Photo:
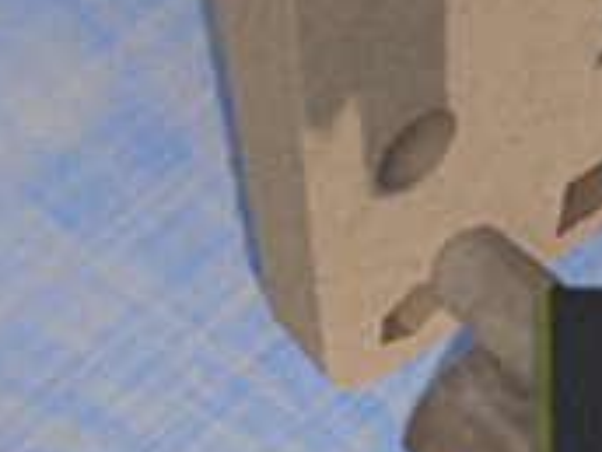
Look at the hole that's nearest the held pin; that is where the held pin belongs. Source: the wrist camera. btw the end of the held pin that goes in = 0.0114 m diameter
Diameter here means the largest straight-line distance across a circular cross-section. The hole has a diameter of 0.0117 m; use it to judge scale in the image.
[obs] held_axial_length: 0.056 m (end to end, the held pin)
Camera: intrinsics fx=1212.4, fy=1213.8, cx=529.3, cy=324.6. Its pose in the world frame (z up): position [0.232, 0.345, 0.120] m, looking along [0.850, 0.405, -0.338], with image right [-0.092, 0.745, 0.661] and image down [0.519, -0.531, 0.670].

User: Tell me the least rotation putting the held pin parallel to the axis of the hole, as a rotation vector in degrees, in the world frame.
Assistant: [1, 11, 0]
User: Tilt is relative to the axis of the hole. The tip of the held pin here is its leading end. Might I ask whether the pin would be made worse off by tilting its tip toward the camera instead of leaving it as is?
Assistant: No
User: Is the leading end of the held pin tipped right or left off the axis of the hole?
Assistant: Left
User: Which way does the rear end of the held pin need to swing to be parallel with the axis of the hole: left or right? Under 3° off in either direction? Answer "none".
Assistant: Left
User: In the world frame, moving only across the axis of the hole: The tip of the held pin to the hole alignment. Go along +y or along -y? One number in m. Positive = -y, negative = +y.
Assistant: -0.0004
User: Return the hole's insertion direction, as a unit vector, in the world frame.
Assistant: [0.00, 0.00, -1.00]
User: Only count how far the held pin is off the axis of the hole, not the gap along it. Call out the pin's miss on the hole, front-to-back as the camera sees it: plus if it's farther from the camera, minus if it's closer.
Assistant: +10.4 mm
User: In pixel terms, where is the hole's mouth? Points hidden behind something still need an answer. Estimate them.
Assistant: (418, 150)
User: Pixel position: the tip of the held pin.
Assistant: (459, 260)
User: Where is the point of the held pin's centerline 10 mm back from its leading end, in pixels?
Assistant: (515, 306)
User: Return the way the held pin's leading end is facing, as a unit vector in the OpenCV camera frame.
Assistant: [-0.68, -0.55, 0.48]
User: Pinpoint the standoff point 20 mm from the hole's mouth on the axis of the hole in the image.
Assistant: (535, 266)
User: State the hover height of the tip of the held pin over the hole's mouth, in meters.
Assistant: 0.0085 m
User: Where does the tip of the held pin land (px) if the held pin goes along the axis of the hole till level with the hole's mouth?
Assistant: (414, 214)
